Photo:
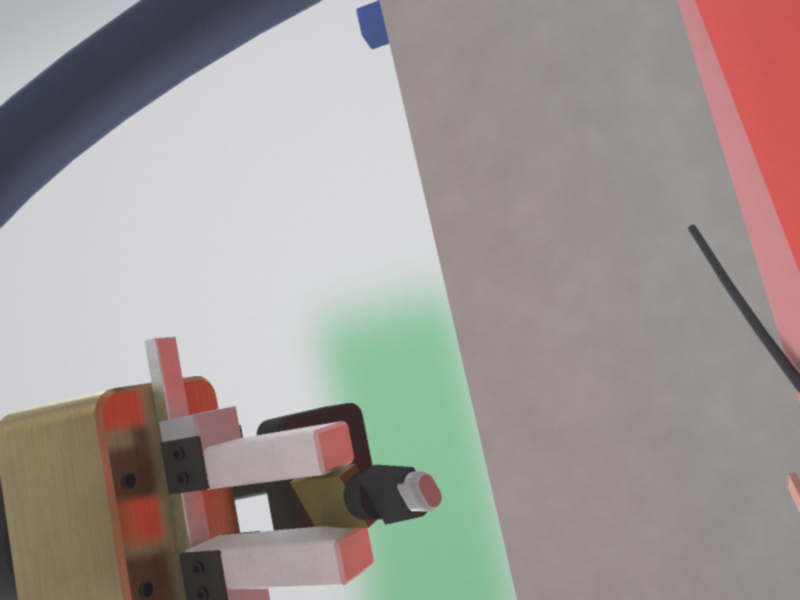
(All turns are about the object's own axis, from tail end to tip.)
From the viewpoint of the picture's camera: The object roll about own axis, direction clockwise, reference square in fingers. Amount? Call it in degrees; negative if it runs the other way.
-19.0

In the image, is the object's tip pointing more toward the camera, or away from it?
toward

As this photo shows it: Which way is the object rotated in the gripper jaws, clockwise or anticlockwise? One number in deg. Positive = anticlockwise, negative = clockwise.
19.0
